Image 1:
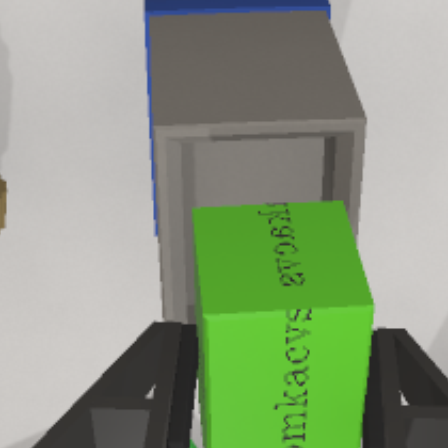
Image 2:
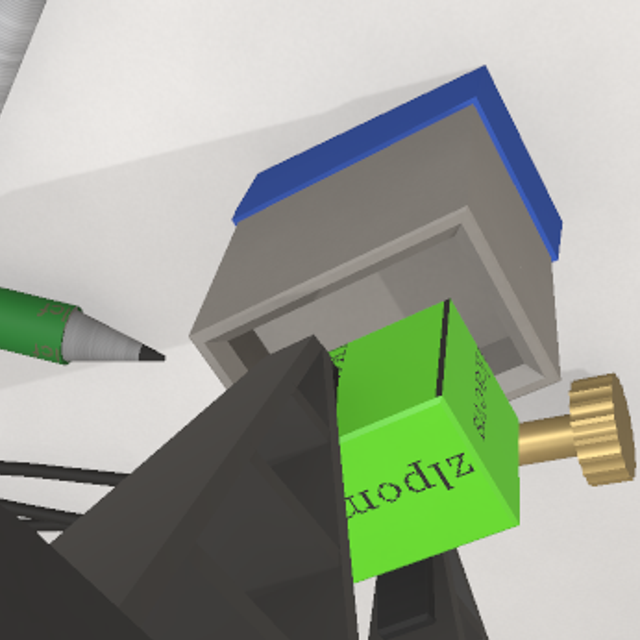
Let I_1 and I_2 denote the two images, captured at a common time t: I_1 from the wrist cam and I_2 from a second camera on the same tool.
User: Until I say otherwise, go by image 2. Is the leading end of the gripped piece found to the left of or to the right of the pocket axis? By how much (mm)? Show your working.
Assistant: Leading end at (368, 406), pocket at (373, 360)
Gap along the axis ≈ 11.0 mm
Pushed straight in, it lands at (376, 360)
Its miss has a component of 3.0 px to the right
Scale that way ≈ 7.56 px/mm
Offset = 3.0 / 7.56 = 0.4 mm
So: 0.4 mm right
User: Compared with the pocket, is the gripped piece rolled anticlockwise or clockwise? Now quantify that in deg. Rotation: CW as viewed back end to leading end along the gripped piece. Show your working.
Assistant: Across its leading end, its midline runs from (263, 449) to (481, 359)
Matched to the pocket, that would run from (263, 449) to (481, 359)
So it's rolled about 0°
So: 0°
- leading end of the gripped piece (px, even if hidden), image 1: (265, 304)
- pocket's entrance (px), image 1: (259, 253)
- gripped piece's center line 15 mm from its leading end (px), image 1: (279, 381)
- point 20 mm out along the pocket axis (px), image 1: (274, 347)
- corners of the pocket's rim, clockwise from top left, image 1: (181, 150), (338, 144), (326, 342), (188, 350)
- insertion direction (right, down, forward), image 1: [-0.11, -0.65, 0.75]
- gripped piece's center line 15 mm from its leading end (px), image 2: (355, 478)
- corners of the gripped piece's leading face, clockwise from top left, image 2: (227, 398), (448, 301), (513, 414), (298, 498)
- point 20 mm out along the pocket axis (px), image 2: (358, 448)
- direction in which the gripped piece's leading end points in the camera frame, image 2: [0.10, -0.57, 0.81]
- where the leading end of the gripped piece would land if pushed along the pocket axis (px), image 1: (257, 255)
